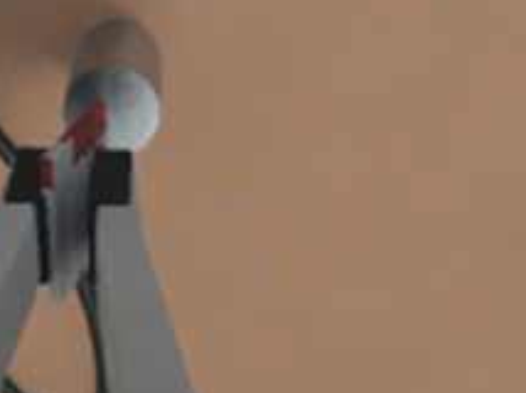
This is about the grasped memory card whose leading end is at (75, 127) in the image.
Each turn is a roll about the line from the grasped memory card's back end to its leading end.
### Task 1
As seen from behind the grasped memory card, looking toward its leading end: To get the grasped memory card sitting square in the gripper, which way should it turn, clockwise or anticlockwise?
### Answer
Clockwise
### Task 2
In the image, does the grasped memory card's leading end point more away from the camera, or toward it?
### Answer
Toward
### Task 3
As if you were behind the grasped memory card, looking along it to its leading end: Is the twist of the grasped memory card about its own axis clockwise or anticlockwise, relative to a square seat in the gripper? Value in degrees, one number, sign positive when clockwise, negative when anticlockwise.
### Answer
-19
